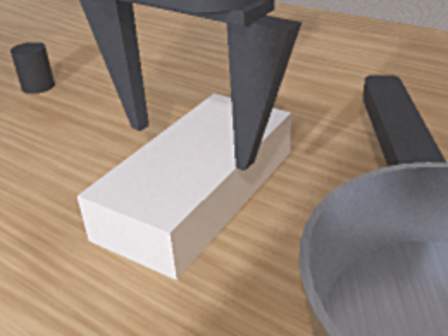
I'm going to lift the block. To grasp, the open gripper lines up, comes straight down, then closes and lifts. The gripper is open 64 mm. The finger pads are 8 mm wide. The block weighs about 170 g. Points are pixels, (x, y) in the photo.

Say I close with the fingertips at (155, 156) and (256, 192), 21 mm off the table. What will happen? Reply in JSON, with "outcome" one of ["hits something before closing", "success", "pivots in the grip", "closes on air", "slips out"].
{"outcome": "hits something before closing"}
